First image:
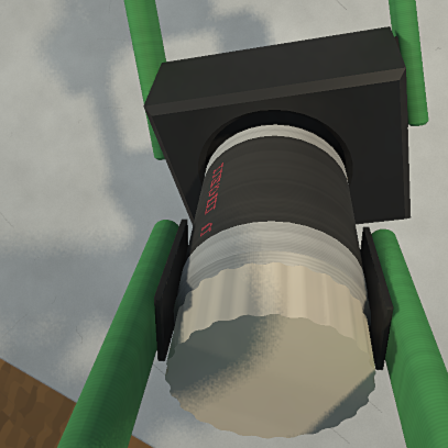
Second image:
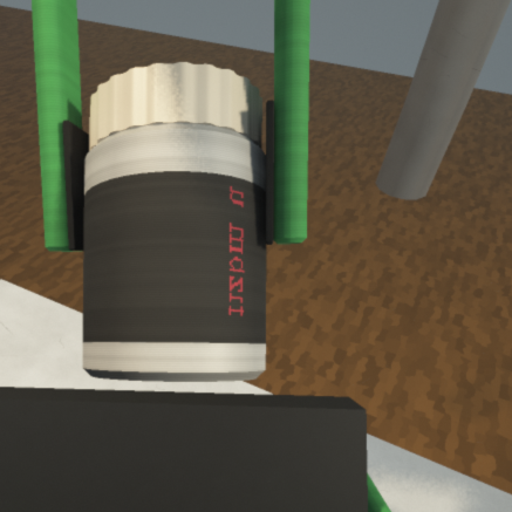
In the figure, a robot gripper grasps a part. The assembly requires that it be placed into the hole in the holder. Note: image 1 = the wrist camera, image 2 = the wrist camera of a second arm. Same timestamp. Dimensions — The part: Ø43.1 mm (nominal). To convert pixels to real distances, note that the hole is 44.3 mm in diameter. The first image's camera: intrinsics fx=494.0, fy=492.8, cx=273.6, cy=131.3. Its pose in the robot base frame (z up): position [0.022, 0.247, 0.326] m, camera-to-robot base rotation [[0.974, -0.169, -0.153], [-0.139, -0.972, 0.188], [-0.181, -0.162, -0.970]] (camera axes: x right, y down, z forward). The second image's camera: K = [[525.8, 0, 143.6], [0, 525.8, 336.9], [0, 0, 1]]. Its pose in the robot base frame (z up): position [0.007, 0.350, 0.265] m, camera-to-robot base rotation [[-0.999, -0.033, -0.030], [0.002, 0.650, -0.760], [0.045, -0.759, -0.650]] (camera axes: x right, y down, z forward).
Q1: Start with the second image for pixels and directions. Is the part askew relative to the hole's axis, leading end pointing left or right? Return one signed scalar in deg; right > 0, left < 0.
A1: 0.9
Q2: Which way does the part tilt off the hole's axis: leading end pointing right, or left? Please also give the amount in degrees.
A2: 0.9 deg right
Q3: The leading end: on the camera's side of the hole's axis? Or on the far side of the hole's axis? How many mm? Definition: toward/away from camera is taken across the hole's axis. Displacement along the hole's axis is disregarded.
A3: 0.0 mm
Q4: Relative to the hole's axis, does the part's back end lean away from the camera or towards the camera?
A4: towards
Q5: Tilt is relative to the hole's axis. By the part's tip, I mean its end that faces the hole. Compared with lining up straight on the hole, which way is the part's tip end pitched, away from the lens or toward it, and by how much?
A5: Away from the lens, 5.3°
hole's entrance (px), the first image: (275, 173)
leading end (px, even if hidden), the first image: (275, 181)
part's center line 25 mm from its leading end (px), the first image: (274, 239)
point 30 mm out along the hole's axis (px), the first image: (273, 249)
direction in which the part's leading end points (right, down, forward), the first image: [0.02, -0.52, 0.85]
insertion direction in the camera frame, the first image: [0.02, -0.60, 0.80]
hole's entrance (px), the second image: (173, 392)
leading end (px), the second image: (173, 376)
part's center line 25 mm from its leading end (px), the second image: (173, 271)
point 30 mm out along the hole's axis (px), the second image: (176, 268)
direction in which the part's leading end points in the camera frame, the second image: [-0.01, 1.00, -0.02]
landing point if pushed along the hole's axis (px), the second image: (172, 392)
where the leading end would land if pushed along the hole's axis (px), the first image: (276, 173)
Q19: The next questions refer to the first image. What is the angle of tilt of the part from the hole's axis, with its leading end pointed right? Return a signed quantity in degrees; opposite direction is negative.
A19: 0.0
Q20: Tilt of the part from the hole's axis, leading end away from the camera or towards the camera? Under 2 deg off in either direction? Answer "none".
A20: away
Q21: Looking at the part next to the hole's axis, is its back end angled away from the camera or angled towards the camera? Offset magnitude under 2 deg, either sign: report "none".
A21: towards
